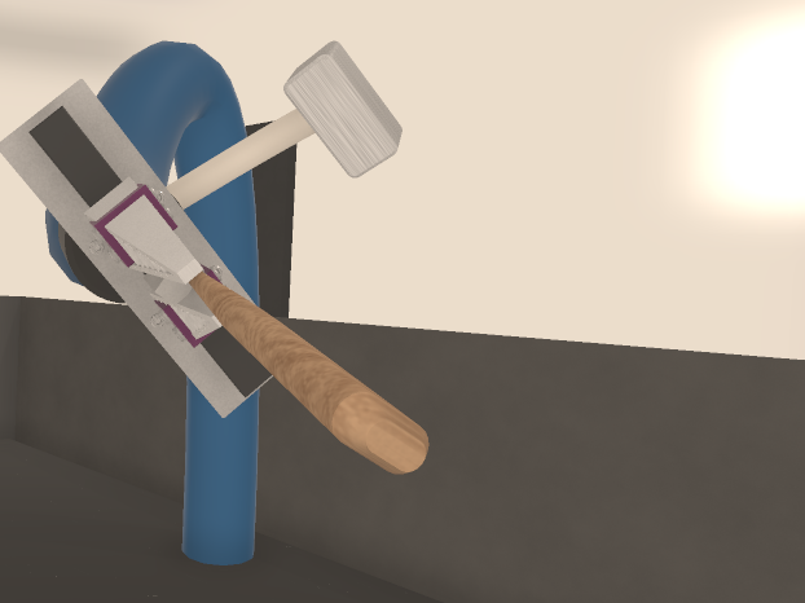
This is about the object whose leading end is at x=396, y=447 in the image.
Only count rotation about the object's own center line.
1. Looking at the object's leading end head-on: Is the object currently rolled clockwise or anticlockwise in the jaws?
Anticlockwise
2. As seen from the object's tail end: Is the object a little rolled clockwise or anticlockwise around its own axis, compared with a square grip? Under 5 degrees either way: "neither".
Clockwise
